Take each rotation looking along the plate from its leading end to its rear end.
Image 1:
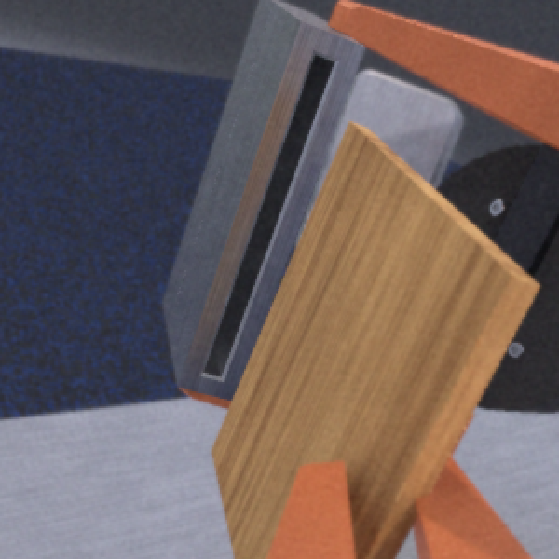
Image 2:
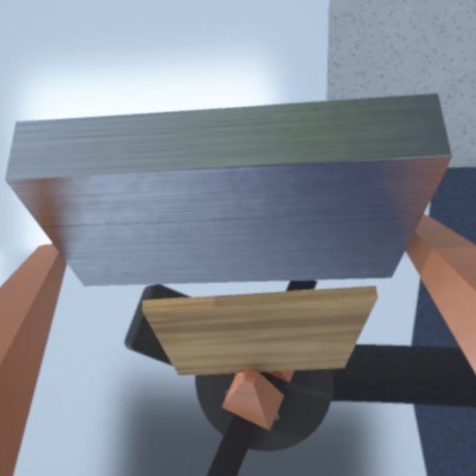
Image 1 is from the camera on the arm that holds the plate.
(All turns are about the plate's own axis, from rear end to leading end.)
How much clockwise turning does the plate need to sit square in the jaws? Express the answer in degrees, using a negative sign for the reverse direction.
+28
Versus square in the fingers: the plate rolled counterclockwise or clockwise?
Counterclockwise
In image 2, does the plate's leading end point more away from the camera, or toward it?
Toward
